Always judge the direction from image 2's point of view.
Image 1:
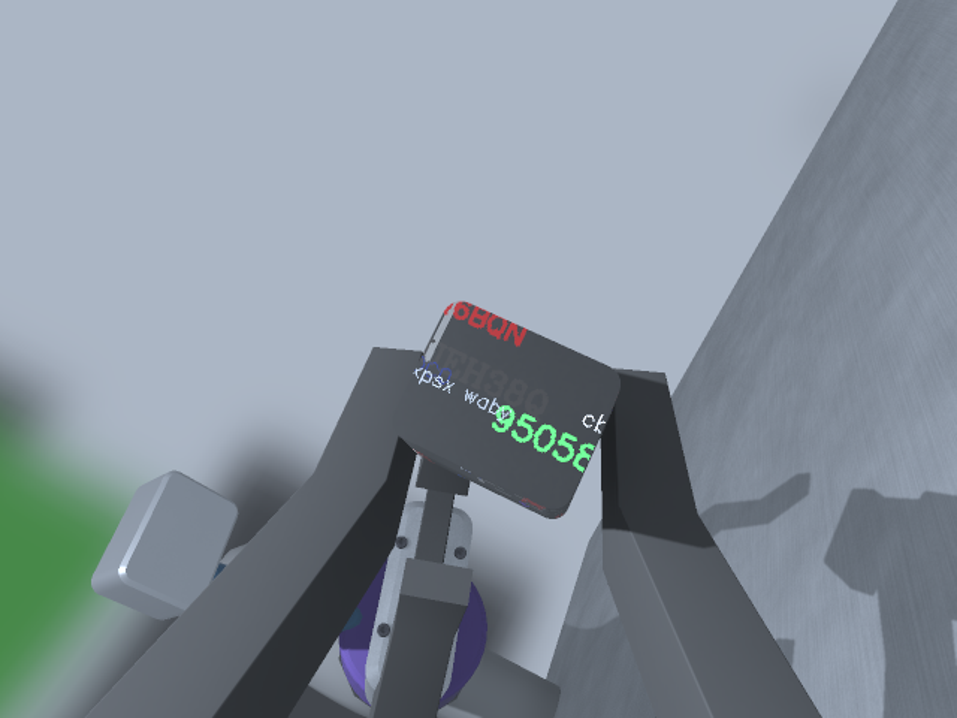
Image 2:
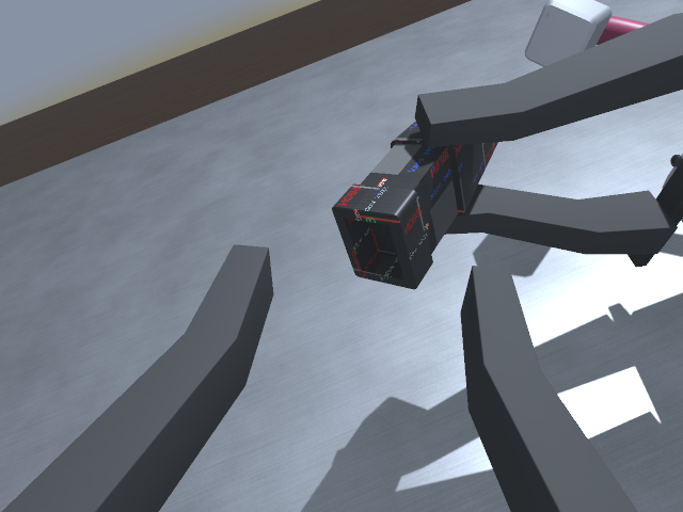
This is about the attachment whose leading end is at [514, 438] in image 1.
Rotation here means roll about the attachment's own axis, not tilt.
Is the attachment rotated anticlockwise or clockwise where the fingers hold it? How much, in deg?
20 degrees anticlockwise
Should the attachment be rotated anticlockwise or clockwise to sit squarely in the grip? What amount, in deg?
20 degrees clockwise
